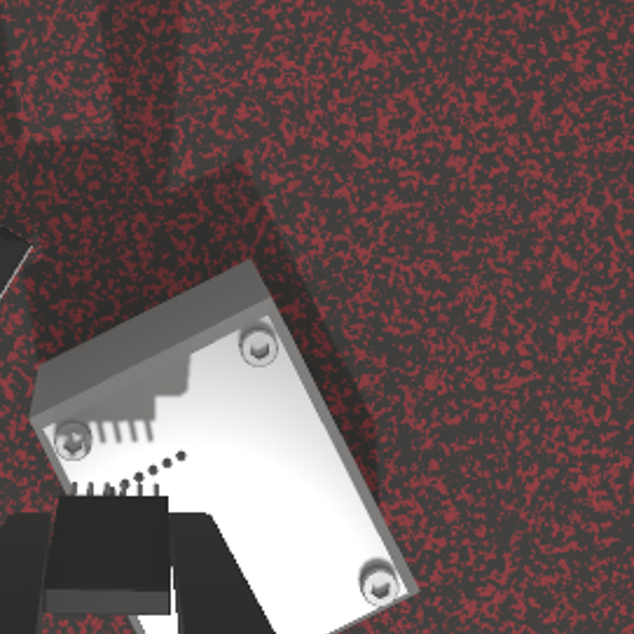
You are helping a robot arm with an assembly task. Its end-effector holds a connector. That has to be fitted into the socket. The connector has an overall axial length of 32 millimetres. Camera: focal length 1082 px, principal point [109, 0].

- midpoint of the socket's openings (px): [146, 473]
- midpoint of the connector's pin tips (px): [115, 485]
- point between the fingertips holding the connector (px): [109, 525]
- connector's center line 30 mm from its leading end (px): [107, 594]
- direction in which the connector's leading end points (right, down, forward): [0.04, -0.02, 1.00]
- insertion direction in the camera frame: [0.00, 0.00, 1.00]
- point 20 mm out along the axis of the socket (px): [150, 534]
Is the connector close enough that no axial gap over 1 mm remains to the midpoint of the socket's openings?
no
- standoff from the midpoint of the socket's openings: 6.4 mm
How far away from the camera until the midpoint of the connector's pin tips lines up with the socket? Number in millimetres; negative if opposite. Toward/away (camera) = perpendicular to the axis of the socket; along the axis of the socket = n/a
1.2
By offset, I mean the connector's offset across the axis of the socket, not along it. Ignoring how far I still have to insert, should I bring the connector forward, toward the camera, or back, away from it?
I should bring it back.
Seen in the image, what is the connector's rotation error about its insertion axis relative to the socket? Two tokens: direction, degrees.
clockwise 27
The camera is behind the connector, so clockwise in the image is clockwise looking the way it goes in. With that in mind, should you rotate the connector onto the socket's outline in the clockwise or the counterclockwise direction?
Rotate it in the counterclockwise direction.
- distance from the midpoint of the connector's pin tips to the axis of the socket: 5.1 mm
